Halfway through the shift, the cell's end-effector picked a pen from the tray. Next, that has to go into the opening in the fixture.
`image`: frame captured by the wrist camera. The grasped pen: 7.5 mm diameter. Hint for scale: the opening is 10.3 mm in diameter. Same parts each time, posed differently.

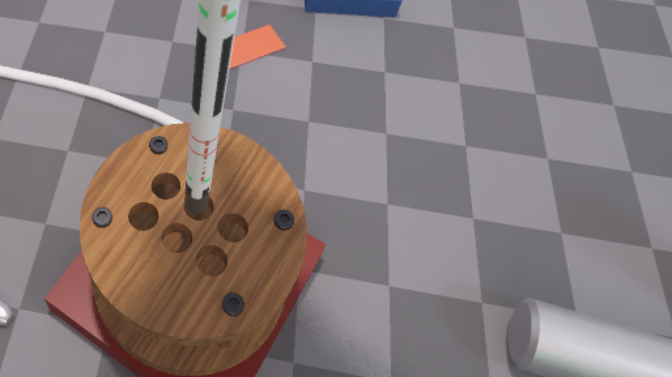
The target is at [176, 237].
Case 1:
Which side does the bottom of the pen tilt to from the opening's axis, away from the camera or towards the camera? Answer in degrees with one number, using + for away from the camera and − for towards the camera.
+6
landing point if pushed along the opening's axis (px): [194, 218]

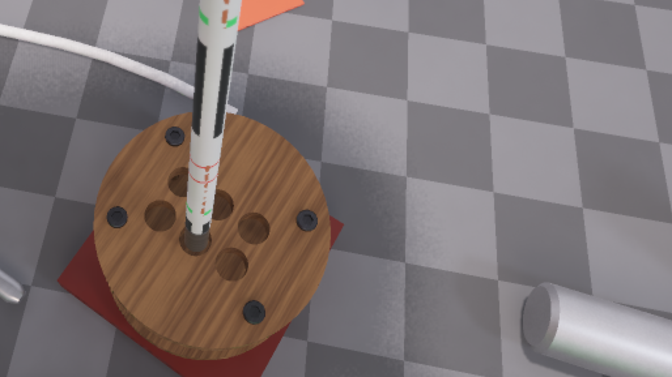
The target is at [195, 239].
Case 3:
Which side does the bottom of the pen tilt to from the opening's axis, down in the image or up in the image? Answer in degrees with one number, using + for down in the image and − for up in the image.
+9
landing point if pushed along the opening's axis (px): [195, 244]

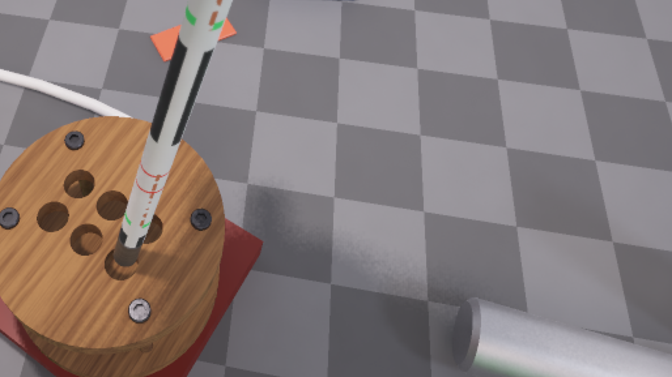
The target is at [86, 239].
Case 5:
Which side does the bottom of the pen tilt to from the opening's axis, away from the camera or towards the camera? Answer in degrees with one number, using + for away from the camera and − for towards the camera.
0
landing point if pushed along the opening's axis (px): [125, 257]

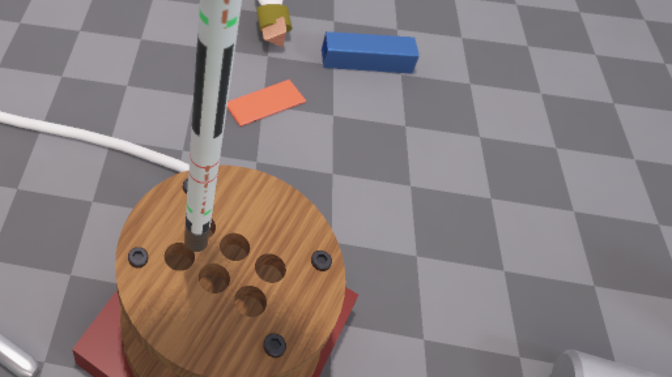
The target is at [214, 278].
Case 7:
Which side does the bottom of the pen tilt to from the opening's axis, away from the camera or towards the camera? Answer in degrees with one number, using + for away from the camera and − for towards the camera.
+7
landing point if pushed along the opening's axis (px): [193, 268]

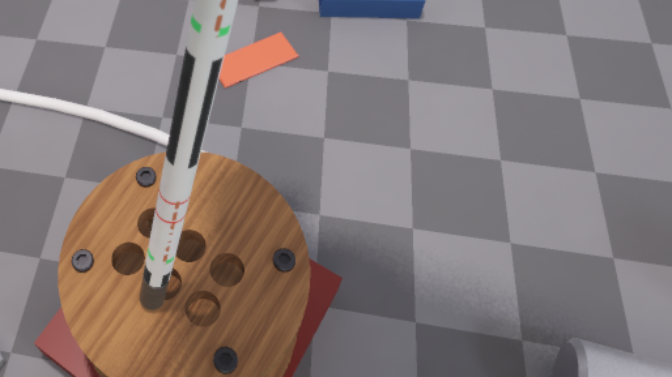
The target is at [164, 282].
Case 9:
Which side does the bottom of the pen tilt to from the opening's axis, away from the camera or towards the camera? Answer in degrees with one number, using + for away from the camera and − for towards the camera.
-5
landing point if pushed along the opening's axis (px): [151, 299]
